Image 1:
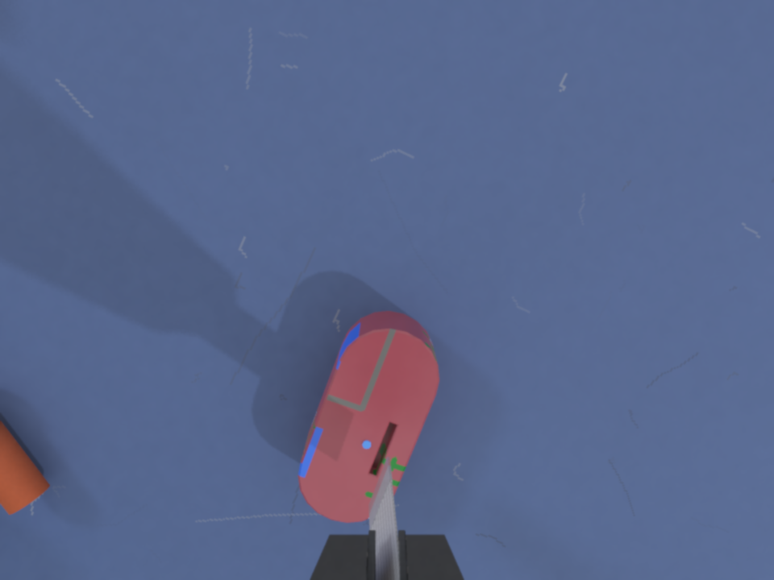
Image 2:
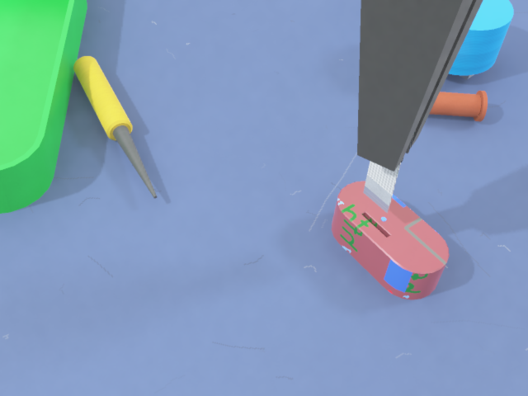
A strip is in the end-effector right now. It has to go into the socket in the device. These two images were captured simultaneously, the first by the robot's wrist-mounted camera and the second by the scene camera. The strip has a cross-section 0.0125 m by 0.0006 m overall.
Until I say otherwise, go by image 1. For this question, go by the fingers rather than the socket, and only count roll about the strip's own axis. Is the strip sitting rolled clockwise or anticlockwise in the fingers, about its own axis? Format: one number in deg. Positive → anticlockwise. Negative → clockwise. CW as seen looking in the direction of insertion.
-19.6

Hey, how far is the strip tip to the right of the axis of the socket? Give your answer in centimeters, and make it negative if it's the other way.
-0.08

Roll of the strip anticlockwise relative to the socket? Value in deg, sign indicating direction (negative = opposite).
1.1

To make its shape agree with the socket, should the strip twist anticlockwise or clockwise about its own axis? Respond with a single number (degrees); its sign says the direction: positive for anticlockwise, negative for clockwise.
-1.1

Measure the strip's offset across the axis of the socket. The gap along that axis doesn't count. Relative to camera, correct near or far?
Near

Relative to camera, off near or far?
Far

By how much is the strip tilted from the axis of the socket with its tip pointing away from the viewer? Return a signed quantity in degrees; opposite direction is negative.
-1.1

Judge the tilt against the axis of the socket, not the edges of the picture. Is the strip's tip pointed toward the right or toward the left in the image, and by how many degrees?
Toward the left, 2.6°

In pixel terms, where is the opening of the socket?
[382, 449]

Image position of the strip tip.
[379, 481]

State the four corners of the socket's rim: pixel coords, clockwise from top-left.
[389, 422], [397, 425], [376, 476], [368, 473]

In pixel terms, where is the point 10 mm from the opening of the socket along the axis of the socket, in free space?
[382, 470]

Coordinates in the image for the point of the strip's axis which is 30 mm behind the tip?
[385, 569]

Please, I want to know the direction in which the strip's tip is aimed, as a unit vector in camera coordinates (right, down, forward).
[-0.05, -0.23, 0.97]

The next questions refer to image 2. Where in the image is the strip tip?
[375, 202]

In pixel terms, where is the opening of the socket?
[375, 224]

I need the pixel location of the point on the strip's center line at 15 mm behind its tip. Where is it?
[381, 175]

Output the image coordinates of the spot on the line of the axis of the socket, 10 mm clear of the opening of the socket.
[381, 206]

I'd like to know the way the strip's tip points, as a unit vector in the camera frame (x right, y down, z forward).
[-0.03, 0.65, 0.76]

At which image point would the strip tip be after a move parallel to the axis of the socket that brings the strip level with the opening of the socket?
[370, 219]

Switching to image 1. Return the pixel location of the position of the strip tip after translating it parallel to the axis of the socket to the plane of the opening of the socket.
[379, 460]

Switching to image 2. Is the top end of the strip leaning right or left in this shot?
Left.

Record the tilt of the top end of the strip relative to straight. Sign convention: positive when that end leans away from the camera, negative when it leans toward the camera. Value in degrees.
-2.2°
